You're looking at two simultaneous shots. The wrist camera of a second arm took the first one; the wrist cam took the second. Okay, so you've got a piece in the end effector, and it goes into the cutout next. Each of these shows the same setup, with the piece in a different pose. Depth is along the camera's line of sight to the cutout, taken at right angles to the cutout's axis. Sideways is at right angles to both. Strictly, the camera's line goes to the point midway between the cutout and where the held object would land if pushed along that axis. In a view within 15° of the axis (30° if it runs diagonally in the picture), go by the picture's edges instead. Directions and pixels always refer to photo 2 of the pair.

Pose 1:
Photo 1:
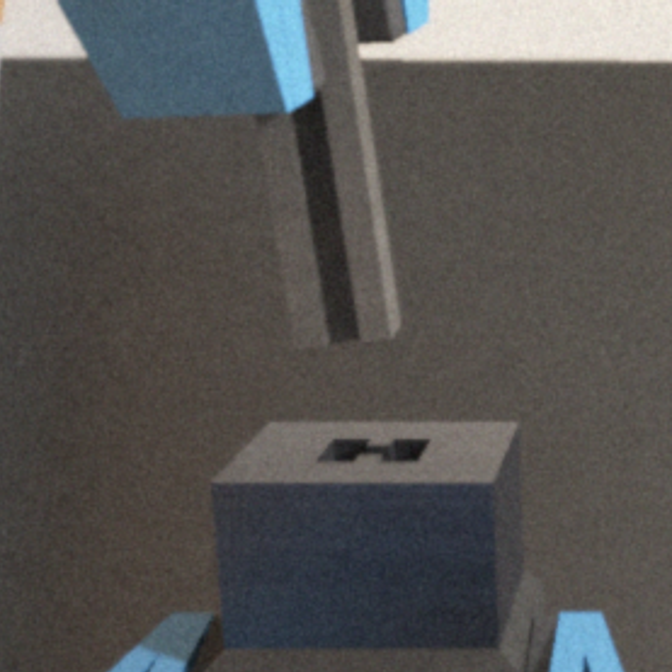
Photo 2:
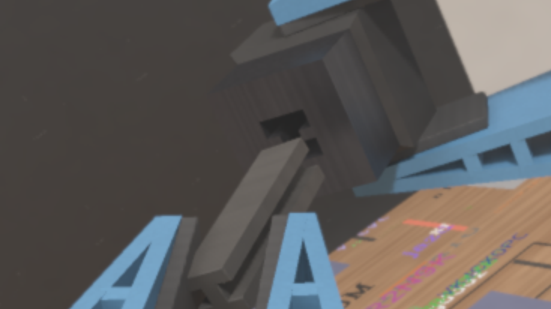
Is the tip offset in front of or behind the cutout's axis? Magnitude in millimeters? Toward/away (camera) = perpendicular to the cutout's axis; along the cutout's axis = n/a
3.0 mm in front

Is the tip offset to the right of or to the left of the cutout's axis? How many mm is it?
2.6 mm right

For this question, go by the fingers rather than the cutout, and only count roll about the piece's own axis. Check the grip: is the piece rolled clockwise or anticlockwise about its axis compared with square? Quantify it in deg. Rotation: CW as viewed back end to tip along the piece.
26° anticlockwise

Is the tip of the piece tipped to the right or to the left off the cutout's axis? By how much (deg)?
5° left

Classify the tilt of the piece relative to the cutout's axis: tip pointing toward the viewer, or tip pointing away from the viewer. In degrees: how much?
4° toward

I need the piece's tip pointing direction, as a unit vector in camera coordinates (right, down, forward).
[0.23, -0.58, 0.78]

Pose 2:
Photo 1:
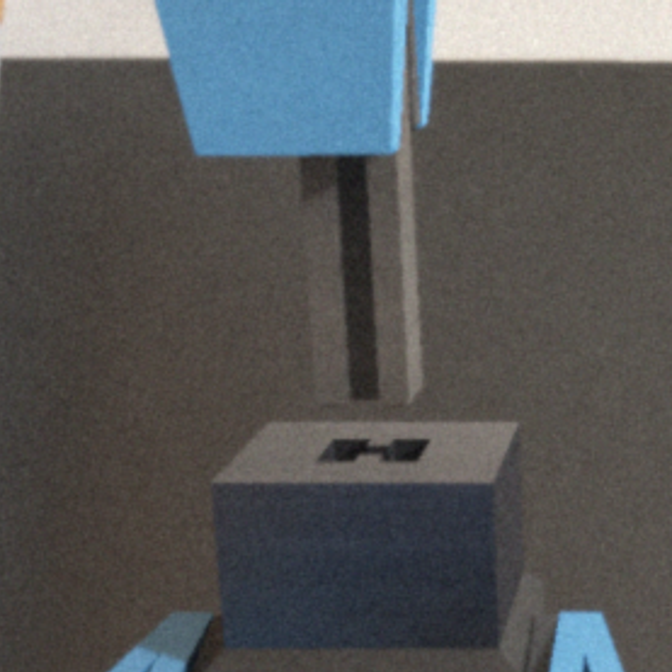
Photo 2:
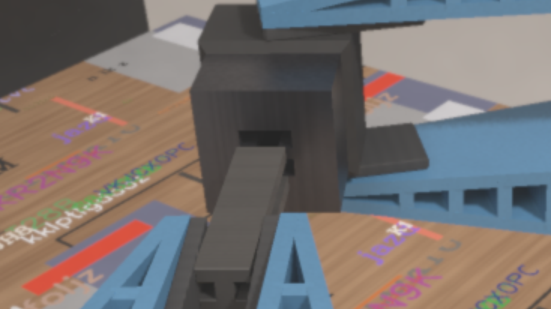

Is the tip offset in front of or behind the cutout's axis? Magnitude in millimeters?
0.0 mm

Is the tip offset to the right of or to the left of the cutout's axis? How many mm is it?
0.1 mm right

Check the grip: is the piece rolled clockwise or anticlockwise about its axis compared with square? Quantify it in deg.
0°

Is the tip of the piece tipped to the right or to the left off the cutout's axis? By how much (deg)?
0°

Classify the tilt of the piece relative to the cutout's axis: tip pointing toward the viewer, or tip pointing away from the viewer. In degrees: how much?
0°

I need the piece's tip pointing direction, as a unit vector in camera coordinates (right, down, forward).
[0.04, -0.55, 0.84]

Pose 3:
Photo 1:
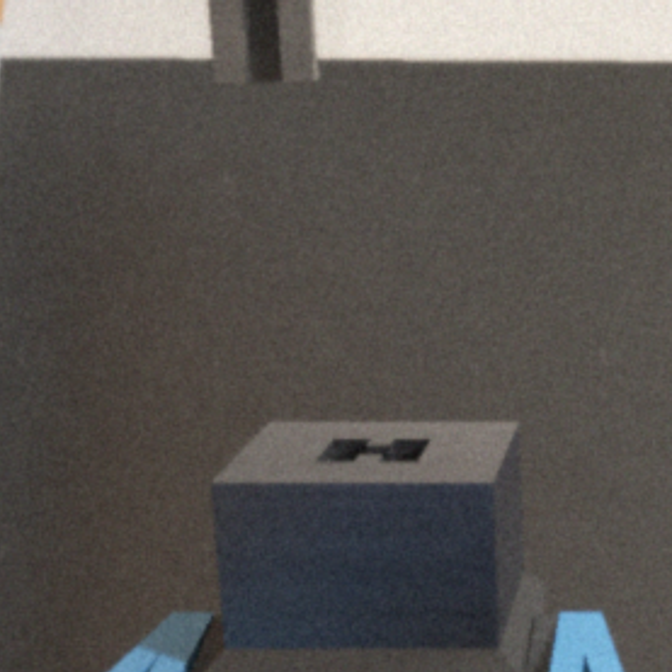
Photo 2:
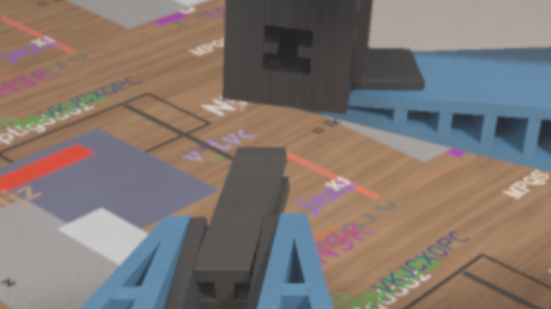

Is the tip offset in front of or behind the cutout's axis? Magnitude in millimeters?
5.9 mm behind

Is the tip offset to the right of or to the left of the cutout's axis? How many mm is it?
1.9 mm right

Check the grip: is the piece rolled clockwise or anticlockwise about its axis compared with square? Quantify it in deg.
0°

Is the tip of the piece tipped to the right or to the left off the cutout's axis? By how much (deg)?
0°

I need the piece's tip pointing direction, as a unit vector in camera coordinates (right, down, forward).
[0.04, -0.55, 0.84]

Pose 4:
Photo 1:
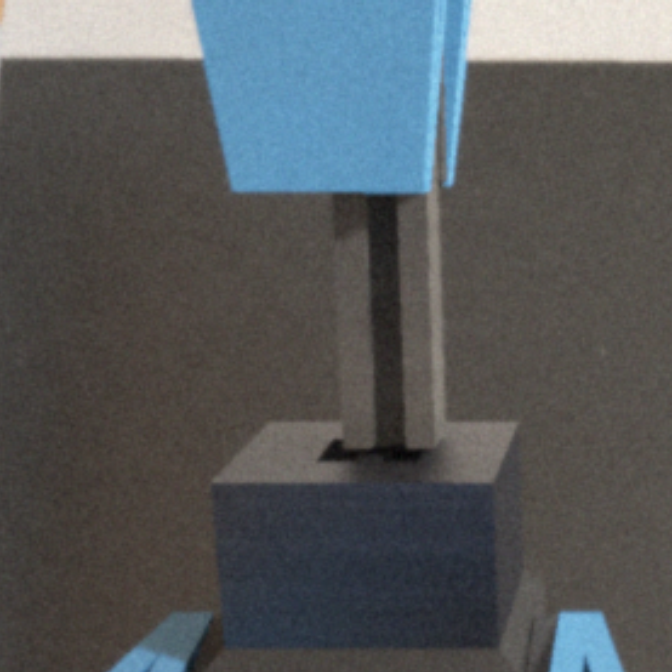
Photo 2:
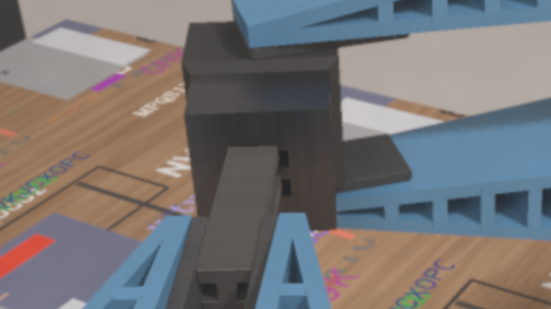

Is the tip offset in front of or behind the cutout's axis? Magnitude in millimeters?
1.4 mm in front

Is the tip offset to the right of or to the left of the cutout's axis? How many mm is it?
1.2 mm left

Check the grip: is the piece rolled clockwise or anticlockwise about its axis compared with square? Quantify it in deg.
0°

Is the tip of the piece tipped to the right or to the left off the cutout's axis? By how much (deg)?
4° right

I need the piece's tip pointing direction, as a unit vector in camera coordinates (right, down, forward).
[-0.01, -0.55, 0.83]

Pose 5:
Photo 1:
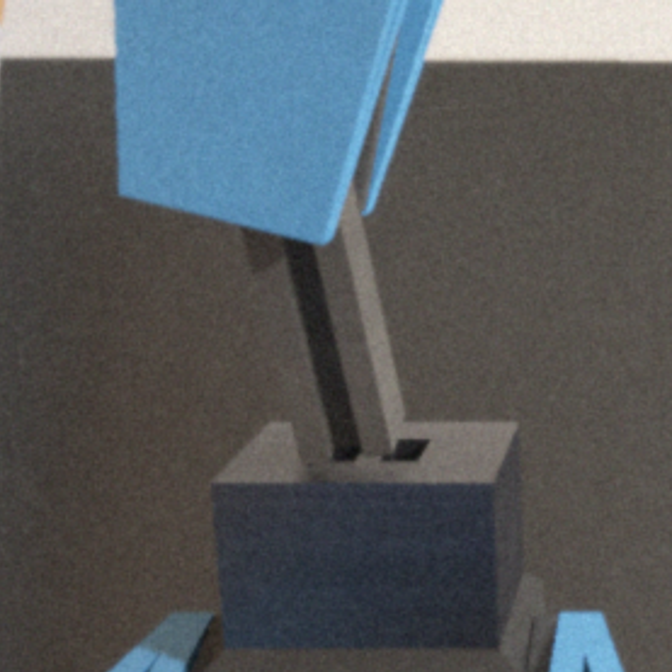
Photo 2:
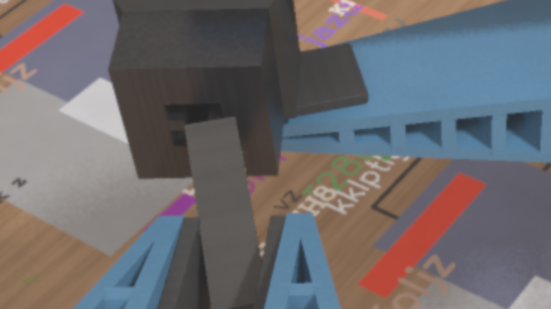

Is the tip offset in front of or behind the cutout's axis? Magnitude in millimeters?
0.4 mm behind

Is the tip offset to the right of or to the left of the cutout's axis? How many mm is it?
2.5 mm right

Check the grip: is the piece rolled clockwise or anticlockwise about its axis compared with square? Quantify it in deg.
1° clockwise

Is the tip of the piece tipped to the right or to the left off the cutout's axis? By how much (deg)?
13° left

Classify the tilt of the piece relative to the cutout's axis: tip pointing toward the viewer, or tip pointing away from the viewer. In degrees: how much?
4° toward

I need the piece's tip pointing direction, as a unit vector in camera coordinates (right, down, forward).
[-0.22, -0.80, 0.56]

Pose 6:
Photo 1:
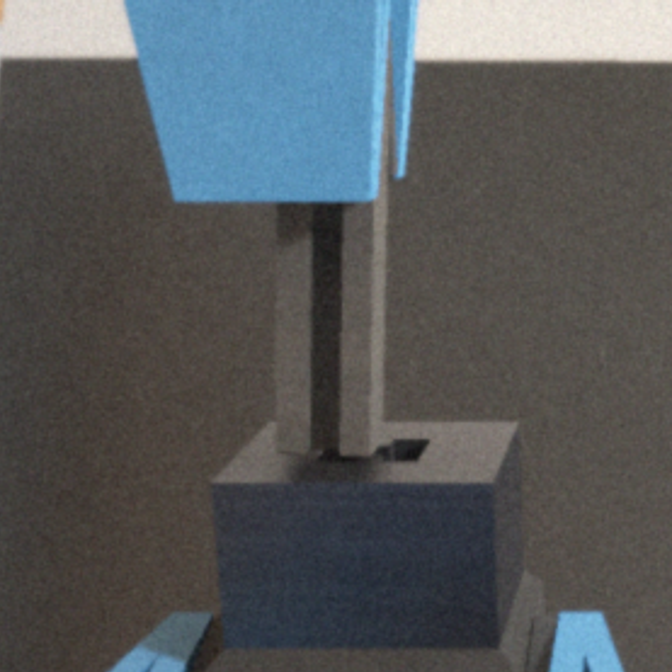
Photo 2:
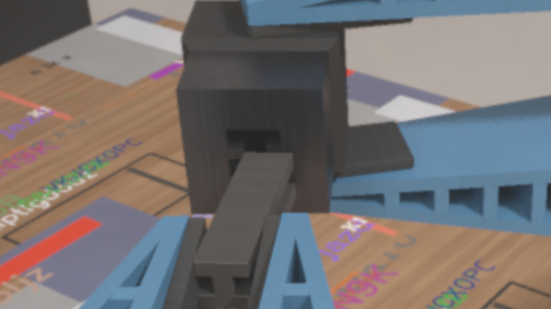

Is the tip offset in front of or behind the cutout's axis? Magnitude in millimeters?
2.4 mm behind

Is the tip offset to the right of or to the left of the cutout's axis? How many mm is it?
2.9 mm right

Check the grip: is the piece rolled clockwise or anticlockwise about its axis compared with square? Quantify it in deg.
0°

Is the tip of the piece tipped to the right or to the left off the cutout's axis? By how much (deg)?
5° right

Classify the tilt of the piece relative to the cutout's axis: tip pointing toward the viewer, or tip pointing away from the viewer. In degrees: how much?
2° away

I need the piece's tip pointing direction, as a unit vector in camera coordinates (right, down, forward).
[0.07, -0.50, 0.86]
